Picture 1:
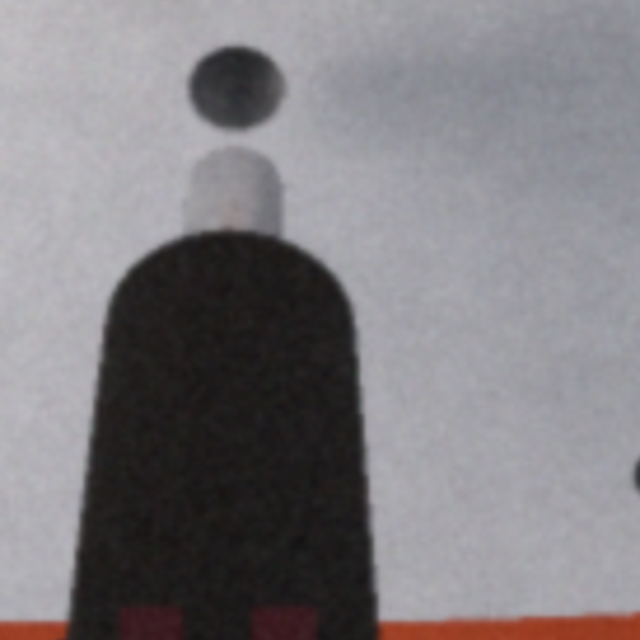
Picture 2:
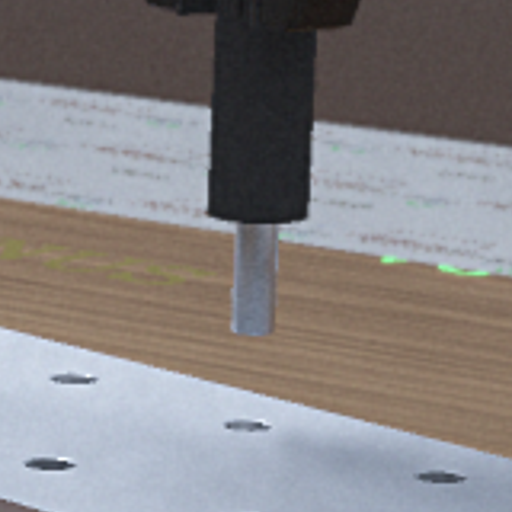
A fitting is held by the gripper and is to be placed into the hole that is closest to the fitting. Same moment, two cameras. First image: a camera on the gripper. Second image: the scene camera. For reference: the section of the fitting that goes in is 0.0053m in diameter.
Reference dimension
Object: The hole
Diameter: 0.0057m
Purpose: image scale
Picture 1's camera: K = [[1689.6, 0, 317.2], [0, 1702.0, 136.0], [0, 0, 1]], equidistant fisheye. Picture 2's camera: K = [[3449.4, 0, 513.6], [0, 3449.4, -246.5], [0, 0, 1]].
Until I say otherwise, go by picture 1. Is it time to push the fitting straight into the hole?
Yes. It's lined up and straight, so push it straight in.
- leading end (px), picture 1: (234, 185)
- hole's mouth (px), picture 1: (236, 90)
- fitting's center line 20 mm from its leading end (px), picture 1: (228, 413)
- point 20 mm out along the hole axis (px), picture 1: (232, 273)
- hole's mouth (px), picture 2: (247, 425)
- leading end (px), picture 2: (252, 331)
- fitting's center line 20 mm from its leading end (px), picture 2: (260, 166)
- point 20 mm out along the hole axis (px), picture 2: (255, 260)
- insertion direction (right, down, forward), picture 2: [-0.05, 1.00, 0.03]
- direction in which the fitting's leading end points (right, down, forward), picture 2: [-0.05, 1.00, 0.03]
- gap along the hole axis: 11.4 mm
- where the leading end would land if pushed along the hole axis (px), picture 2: (248, 425)
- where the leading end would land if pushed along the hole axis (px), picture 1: (236, 88)
